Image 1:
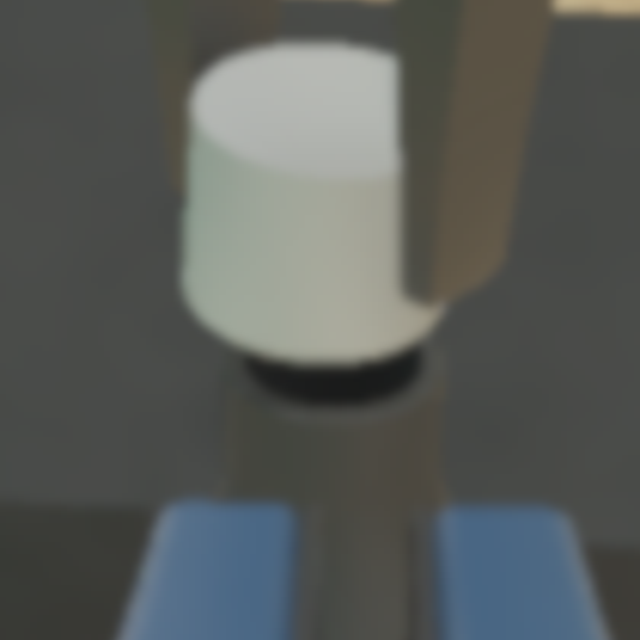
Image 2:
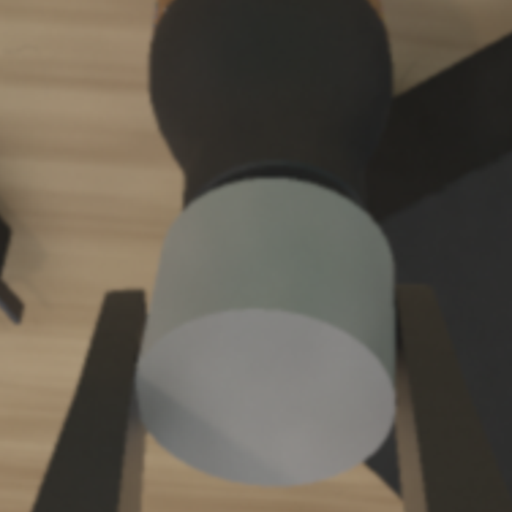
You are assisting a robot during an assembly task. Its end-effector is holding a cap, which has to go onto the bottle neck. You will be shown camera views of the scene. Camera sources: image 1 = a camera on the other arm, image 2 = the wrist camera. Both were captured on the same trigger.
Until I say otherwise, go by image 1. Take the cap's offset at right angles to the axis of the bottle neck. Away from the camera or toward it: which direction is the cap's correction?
Away from the camera.
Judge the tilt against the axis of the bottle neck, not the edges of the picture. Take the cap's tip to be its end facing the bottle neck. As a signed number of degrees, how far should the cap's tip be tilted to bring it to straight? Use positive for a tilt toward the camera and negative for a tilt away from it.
+3°
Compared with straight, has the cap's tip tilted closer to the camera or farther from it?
Farther from the camera.
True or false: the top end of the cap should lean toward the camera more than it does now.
False
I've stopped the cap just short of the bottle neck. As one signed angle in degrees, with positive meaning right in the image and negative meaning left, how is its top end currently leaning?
4°
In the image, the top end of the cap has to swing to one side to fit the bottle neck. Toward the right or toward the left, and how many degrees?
Toward the left, 4°
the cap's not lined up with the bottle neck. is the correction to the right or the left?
to the right
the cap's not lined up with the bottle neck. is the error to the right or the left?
to the left
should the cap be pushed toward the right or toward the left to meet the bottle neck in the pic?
toward the right
